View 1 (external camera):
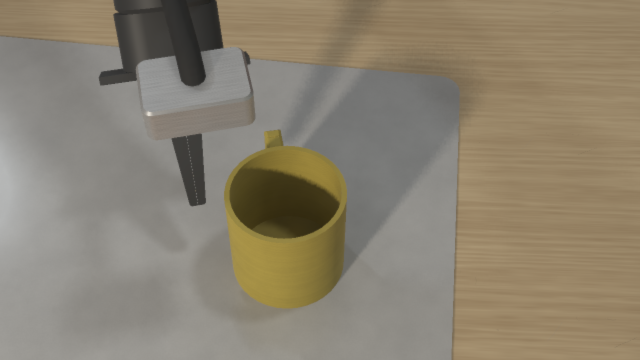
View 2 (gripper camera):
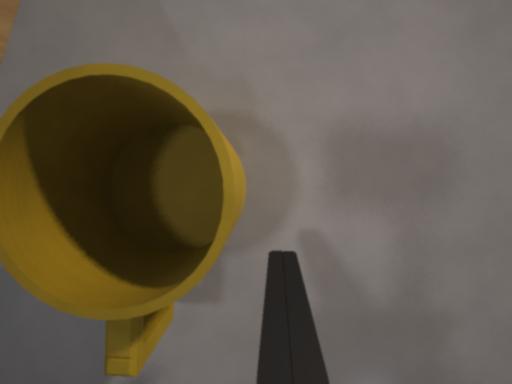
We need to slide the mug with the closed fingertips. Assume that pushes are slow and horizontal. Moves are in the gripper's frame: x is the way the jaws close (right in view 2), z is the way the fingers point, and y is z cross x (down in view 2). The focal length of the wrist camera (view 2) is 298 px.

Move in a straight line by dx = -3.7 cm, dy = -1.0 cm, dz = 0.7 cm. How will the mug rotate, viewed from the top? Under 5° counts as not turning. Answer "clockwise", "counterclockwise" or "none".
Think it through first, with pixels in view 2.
The push goes from [281, 254] to [194, 224].
In view 2, it goes mostly left.
The center of mass is at [156, 202]. Projected to the push's height, it's at [144, 204].
The push's line passes through the center of mass.
Pushing left, through the center of mass, slides it with almost no turn.
Answer: none
